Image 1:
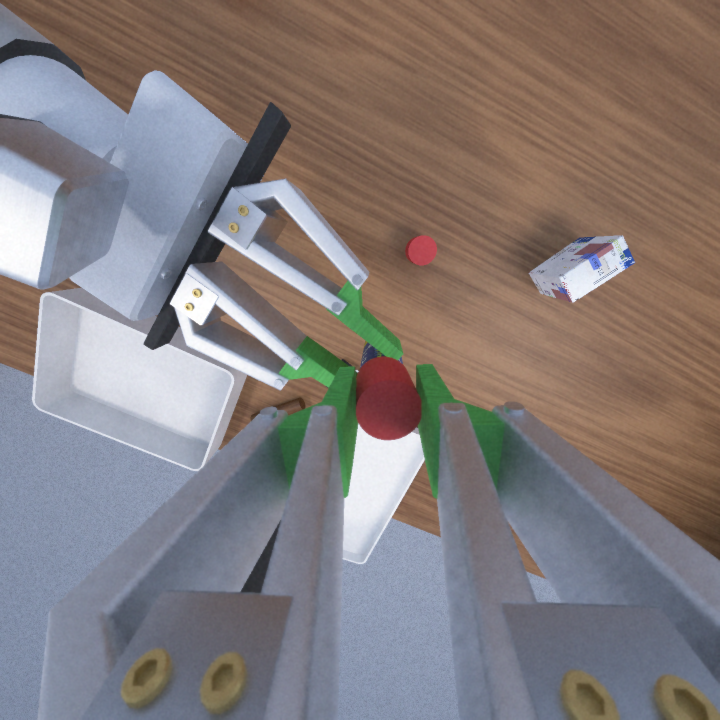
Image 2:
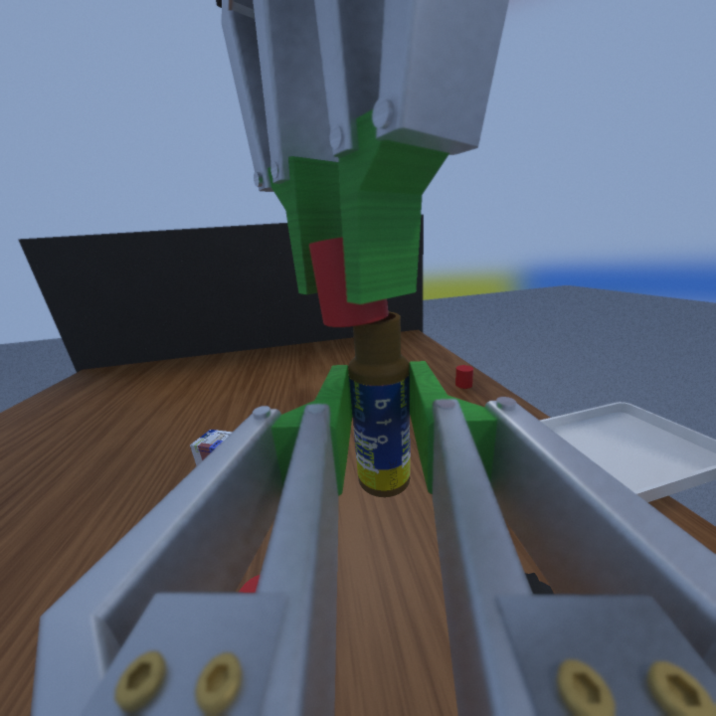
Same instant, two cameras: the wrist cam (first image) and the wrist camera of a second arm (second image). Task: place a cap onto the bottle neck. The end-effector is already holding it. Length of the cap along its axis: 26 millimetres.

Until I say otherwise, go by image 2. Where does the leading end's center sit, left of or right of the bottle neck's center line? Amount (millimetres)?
7.3 mm left
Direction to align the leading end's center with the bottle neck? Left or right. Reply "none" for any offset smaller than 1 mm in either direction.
Right
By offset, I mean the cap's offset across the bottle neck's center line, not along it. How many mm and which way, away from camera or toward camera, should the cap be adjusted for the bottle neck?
5.1 mm away from the camera.
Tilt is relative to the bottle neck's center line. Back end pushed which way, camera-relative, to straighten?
Toward the camera.
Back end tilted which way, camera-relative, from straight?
Away from the camera.
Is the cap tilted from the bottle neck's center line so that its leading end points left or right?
Right
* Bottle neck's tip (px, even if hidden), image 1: [381, 399]
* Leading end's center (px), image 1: [382, 382]
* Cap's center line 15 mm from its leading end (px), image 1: [386, 397]
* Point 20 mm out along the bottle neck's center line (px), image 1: [381, 424]
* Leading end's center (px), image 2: [355, 318]
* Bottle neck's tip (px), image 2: [376, 316]
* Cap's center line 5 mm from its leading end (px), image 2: [353, 304]
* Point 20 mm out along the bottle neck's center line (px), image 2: [373, 260]
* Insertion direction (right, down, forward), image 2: [0.07, 0.92, 0.37]
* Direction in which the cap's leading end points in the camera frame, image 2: [0.14, 0.93, 0.33]
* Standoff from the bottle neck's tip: 1.1 mm
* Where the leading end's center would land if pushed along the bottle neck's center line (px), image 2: [356, 321]
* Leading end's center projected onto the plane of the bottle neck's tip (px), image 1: [382, 380]
